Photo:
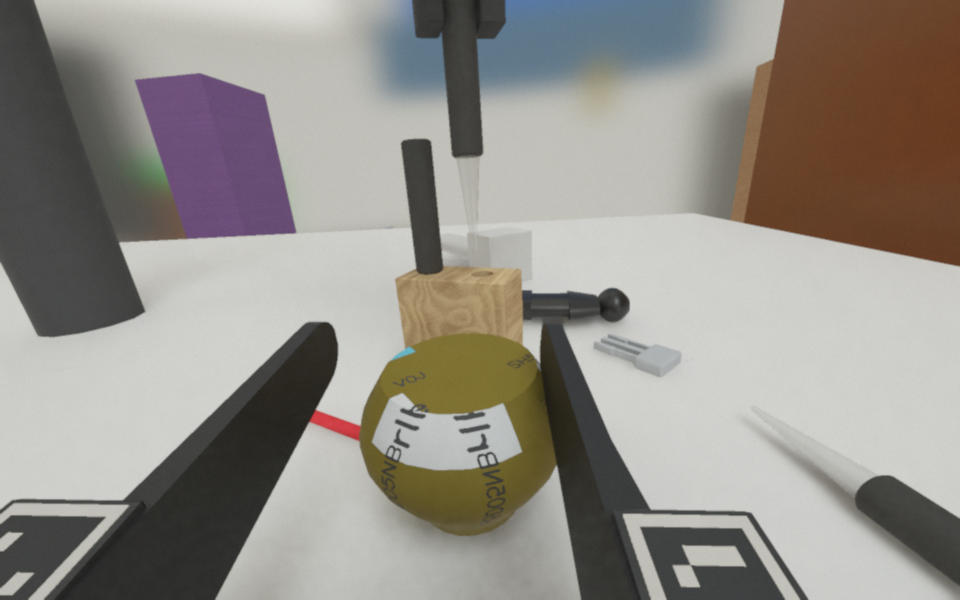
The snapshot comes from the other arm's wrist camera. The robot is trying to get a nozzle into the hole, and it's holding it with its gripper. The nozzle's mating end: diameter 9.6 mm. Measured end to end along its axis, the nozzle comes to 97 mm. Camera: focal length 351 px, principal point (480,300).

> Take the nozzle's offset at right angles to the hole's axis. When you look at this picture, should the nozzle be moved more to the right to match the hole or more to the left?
right
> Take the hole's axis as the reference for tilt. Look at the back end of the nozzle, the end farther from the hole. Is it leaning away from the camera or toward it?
Away
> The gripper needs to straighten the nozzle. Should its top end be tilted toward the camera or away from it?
toward
